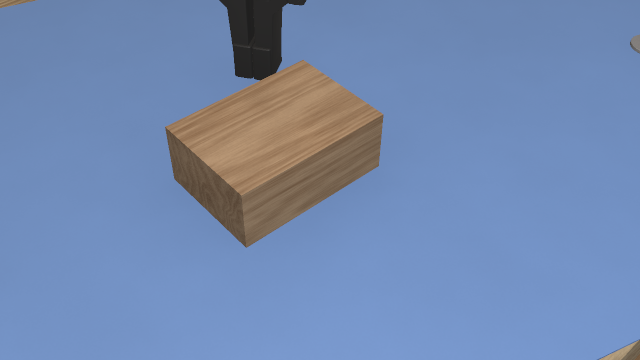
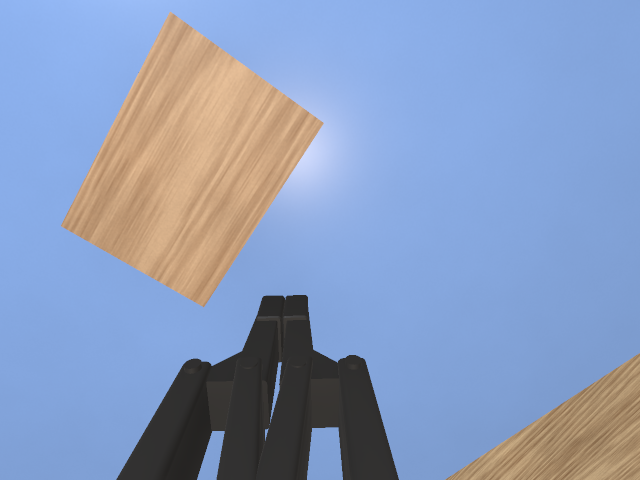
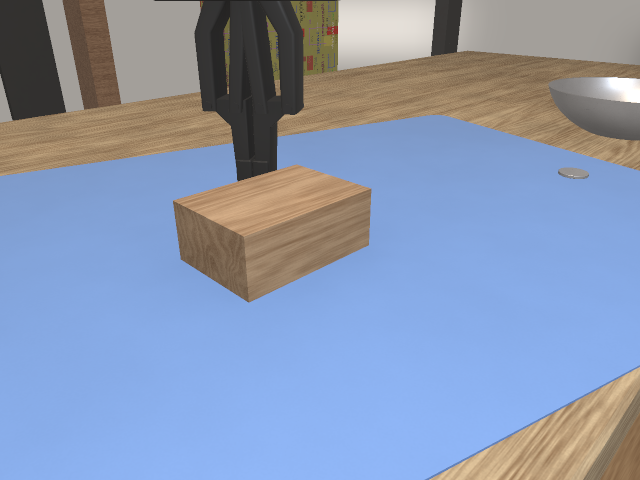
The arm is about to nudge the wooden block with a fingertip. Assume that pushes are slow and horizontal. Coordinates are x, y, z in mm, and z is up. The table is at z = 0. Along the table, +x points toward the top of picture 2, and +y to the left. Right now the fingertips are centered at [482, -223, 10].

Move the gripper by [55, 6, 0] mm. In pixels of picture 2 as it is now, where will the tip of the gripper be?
[266, 179]

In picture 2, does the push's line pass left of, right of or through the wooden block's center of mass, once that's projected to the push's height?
Right of it

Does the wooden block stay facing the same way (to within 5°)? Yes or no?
No

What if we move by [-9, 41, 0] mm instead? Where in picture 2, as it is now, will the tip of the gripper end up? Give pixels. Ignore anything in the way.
[187, 337]
